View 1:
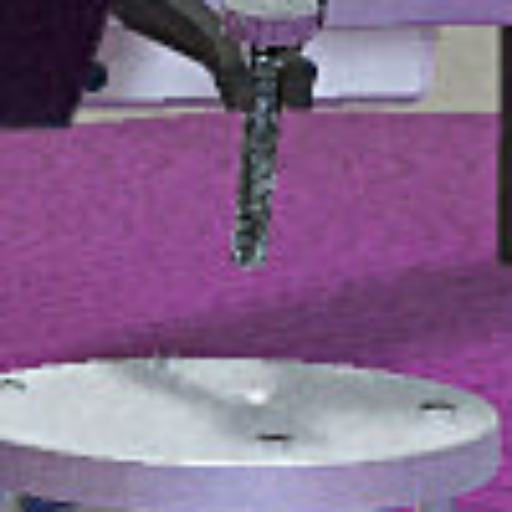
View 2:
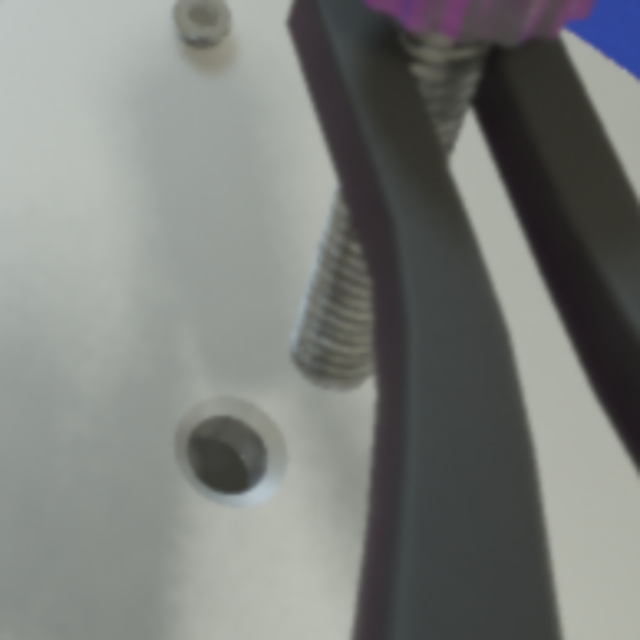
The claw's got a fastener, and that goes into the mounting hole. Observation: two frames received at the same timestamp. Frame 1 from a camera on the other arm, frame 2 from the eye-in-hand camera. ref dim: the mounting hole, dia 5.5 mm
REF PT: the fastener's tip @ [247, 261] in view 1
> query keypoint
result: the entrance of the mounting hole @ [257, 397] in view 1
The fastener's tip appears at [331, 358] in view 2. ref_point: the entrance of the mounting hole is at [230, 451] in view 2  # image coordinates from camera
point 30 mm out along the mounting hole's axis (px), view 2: [362, 302]
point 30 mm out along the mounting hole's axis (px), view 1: [260, 178]
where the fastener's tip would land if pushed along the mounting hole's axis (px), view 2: [253, 443]
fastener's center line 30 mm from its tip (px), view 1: [267, 48]

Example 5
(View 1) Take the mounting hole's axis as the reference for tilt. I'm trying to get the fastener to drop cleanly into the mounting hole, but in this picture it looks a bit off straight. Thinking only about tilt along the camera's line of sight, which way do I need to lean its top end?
Away from the camera

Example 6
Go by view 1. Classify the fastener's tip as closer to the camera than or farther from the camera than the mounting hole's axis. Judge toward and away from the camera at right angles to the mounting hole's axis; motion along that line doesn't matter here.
closer

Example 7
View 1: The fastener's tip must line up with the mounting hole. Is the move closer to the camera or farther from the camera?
farther
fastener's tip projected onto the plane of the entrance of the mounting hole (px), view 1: [245, 398]

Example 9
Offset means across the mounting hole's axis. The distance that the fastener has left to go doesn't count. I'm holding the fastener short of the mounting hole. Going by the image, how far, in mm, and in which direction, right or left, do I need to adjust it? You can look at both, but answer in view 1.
2 mm, right

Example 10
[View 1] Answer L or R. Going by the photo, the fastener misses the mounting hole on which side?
L
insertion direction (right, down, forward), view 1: [0.02, 0.99, 0.14]

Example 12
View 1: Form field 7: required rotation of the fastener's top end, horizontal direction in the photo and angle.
Left, 4°
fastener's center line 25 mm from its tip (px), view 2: [427, 62]

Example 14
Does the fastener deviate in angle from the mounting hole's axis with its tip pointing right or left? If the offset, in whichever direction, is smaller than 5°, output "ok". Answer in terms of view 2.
ok

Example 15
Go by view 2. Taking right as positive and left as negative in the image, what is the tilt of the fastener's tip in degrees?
2°
